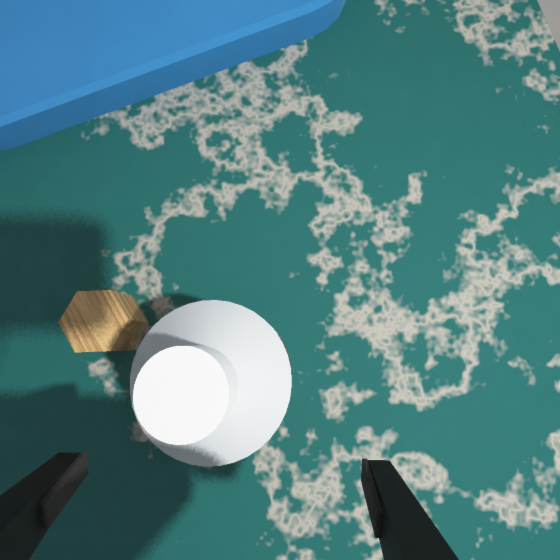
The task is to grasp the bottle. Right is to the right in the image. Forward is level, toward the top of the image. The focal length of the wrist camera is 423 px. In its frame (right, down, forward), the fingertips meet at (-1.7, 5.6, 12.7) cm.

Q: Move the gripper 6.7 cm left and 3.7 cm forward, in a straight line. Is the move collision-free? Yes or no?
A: No

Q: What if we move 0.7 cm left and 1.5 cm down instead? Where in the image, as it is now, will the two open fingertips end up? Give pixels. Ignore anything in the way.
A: (87, 449) and (331, 455)

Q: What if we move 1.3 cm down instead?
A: (105, 451) and (354, 458)
